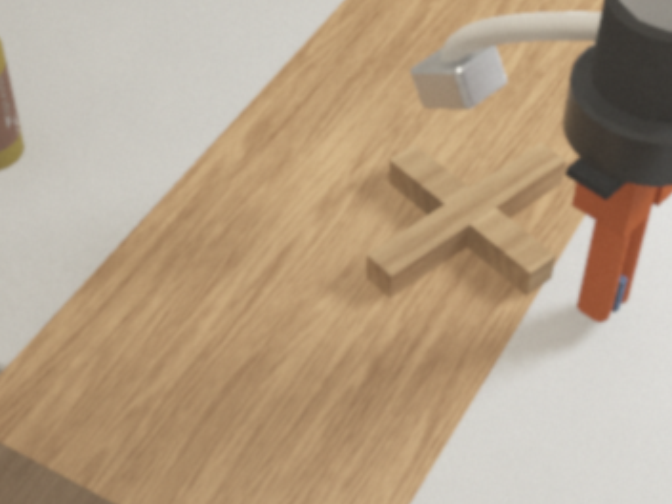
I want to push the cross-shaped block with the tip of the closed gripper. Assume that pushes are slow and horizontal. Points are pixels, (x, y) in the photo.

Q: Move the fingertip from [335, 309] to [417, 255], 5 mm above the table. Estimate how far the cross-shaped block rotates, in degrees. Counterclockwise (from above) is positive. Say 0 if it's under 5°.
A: 0
